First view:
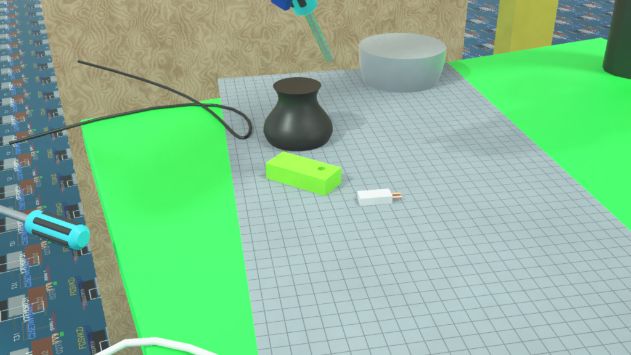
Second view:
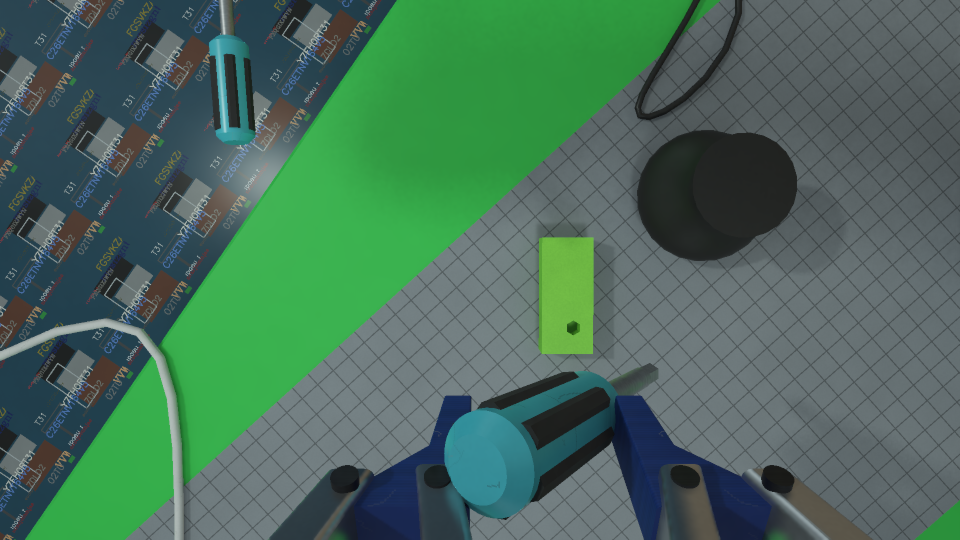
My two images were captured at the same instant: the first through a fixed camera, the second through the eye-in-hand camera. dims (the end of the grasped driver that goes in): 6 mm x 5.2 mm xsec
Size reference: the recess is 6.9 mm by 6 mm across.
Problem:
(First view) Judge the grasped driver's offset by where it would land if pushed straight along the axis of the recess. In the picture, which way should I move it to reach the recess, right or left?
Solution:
left
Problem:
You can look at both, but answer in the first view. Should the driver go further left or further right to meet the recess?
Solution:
left
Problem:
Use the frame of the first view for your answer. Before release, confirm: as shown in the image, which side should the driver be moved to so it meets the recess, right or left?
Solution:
Left
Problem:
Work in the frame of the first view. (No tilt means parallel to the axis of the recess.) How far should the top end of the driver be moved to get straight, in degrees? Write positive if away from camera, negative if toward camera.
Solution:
+28°
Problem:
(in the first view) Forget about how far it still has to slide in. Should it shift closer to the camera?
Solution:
Yes
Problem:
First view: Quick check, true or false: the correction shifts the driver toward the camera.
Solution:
True
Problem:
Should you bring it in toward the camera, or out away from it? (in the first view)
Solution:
In toward the camera
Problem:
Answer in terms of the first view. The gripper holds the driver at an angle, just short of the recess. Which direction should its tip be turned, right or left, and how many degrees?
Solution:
Left, 18 degrees
